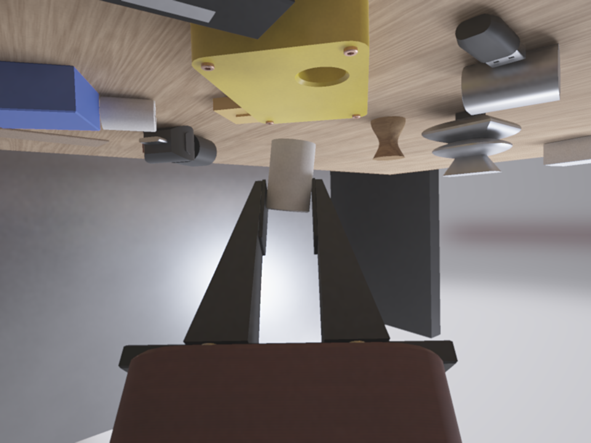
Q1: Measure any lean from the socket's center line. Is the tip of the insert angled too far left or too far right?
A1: Too far right
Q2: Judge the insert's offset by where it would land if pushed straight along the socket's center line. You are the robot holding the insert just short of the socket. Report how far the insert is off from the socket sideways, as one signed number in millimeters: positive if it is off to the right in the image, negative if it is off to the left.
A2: -11.1 mm
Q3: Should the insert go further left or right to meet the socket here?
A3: right
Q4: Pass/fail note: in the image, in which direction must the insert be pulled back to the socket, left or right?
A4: Right
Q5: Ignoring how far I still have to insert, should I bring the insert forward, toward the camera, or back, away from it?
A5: I should bring it forward.
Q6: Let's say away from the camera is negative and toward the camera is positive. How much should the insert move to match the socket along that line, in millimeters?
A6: +6.8 mm
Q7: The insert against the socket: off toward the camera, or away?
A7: away
